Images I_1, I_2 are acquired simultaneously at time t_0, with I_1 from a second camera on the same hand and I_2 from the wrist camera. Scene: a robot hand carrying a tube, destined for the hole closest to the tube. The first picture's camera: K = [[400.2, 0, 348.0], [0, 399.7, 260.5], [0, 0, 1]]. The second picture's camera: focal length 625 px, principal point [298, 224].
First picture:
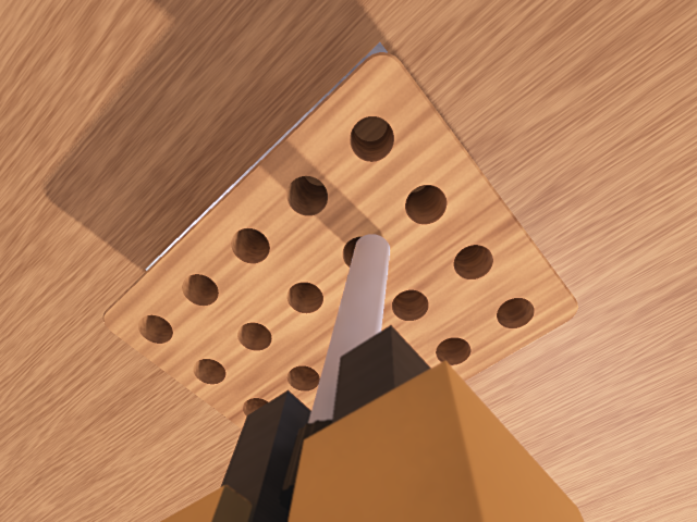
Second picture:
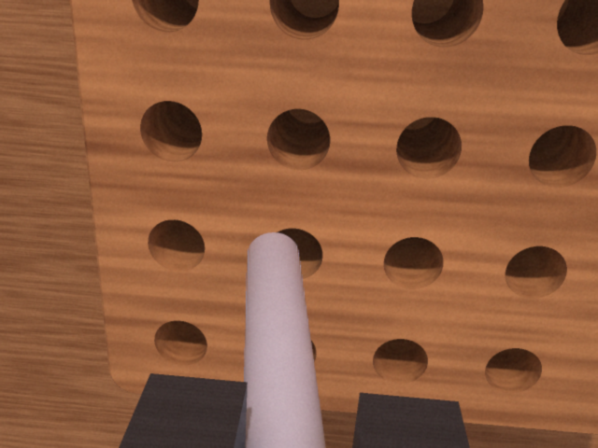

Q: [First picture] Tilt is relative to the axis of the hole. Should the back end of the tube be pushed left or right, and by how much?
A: Right, 6°
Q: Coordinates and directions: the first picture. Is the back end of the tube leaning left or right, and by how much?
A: Left, 6°
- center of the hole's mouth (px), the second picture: [293, 254]
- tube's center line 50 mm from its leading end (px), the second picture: [282, 415]
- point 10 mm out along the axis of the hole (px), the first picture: [361, 268]
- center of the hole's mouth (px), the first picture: [361, 254]
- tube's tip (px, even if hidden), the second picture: [272, 253]
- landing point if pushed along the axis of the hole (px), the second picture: [273, 252]
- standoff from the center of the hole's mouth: 1 mm
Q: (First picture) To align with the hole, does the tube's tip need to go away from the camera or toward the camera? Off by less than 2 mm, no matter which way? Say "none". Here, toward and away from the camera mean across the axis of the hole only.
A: away
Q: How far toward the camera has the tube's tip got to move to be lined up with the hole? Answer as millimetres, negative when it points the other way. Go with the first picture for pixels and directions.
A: -3
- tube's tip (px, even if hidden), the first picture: [372, 248]
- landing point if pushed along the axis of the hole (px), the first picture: [372, 247]
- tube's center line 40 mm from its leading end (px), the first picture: [357, 330]
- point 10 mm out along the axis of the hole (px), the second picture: [289, 277]
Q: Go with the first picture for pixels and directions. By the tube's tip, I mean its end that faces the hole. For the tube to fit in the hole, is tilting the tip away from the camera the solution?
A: Yes
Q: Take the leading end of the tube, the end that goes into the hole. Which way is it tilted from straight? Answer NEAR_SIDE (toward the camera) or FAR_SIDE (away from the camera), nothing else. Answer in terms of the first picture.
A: NEAR_SIDE
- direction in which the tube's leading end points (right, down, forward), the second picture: [-0.06, -0.42, 0.90]
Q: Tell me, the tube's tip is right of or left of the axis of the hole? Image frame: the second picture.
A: left
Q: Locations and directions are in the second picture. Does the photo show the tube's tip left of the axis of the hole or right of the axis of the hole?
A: left
